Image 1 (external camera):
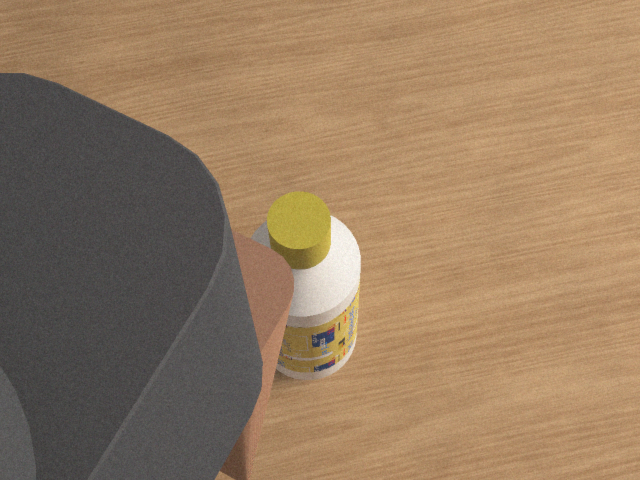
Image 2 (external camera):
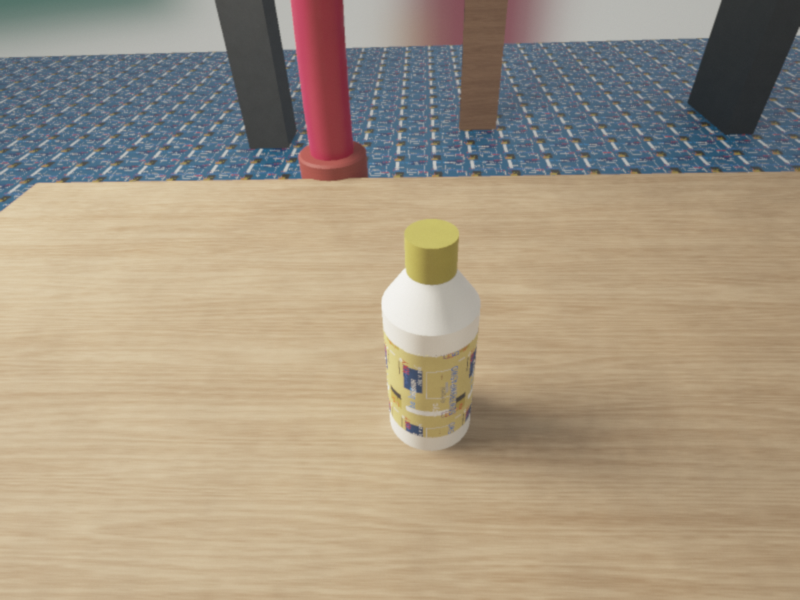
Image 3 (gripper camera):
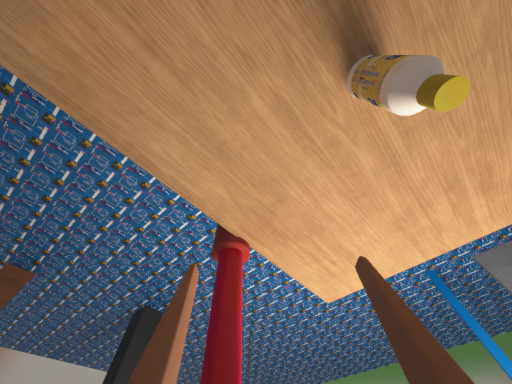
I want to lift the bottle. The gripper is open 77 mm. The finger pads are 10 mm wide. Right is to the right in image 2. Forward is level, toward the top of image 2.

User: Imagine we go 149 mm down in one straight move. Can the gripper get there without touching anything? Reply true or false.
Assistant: true
